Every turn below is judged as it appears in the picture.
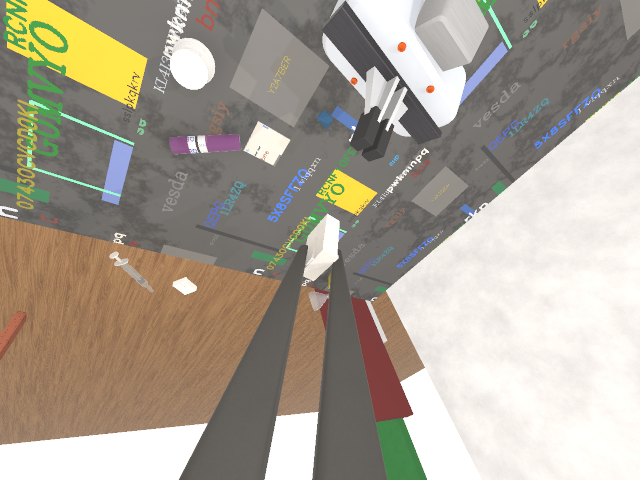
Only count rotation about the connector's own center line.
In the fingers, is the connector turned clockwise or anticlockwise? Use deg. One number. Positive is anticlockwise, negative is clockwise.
-28
